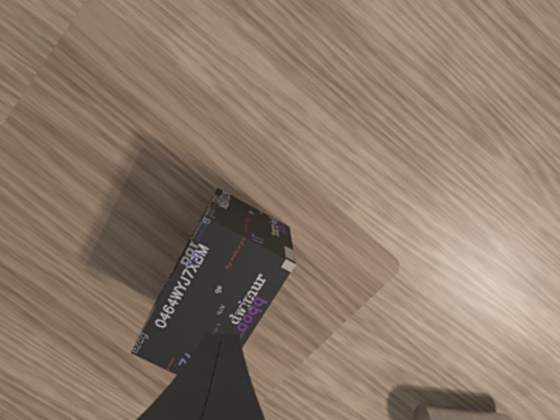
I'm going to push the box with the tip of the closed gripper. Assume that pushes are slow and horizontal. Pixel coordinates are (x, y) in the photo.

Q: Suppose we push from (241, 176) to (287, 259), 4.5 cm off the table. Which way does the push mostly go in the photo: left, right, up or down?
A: down

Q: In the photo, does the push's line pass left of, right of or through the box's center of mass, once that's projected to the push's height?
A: Right of it

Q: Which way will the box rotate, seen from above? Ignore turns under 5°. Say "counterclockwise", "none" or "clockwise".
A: clockwise
